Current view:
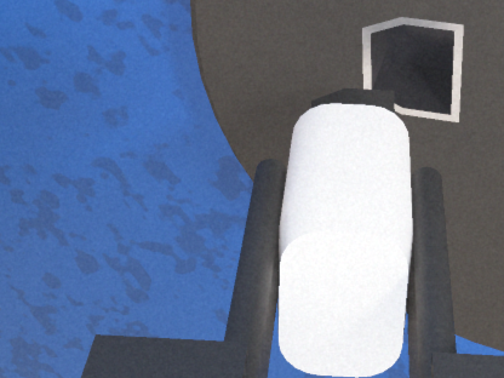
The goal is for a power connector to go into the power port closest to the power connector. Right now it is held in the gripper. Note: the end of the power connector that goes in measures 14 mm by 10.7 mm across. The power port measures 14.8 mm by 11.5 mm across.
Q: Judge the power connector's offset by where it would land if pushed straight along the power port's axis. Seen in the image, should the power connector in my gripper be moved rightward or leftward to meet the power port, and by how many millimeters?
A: Rightward, 4.8 mm

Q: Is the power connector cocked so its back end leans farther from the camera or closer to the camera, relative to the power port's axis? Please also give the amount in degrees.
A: 15° closer

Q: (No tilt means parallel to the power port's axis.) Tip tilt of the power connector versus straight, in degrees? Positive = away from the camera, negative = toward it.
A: +15°

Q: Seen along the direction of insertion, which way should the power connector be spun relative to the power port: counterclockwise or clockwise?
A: It should be spun counterclockwise.

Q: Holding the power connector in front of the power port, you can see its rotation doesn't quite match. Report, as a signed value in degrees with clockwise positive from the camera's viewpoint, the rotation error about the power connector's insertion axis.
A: +2 degrees

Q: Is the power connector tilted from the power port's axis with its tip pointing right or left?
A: Left

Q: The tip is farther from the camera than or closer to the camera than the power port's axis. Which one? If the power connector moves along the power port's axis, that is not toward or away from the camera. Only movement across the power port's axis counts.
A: Farther

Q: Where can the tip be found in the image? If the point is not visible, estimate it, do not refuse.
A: [350, 133]

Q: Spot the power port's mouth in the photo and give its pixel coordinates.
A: [411, 68]

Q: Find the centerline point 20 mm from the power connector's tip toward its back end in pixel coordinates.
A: [346, 220]

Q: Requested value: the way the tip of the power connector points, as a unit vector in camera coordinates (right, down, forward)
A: [0.03, -0.44, 0.90]

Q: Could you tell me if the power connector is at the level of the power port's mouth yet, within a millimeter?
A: No

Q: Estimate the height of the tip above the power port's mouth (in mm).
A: 10.8

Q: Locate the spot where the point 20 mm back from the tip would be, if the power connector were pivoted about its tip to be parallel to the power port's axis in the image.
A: [310, 243]
